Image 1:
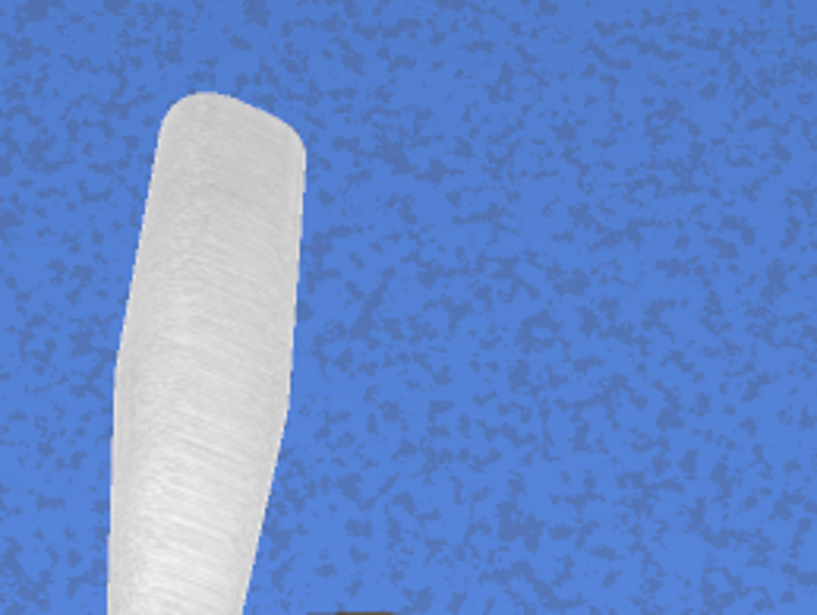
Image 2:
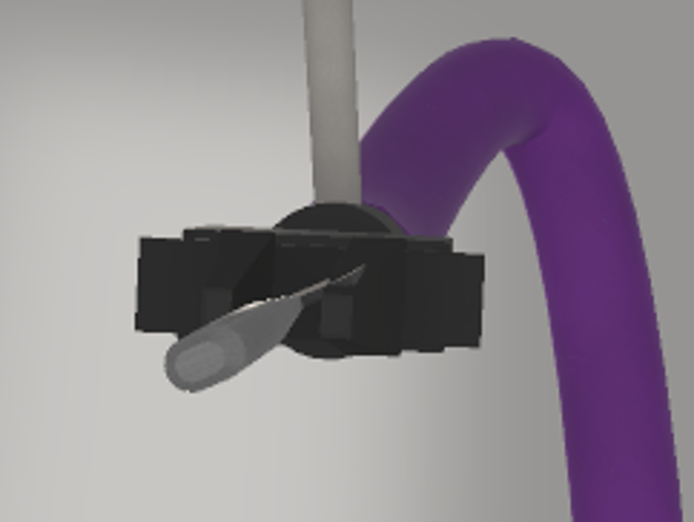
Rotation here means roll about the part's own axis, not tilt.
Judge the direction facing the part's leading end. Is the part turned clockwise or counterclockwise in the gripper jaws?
counterclockwise

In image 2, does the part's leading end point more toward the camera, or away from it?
toward

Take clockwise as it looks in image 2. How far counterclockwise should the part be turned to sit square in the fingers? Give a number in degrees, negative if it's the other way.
-26

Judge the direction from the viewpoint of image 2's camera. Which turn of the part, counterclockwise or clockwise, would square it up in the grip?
clockwise
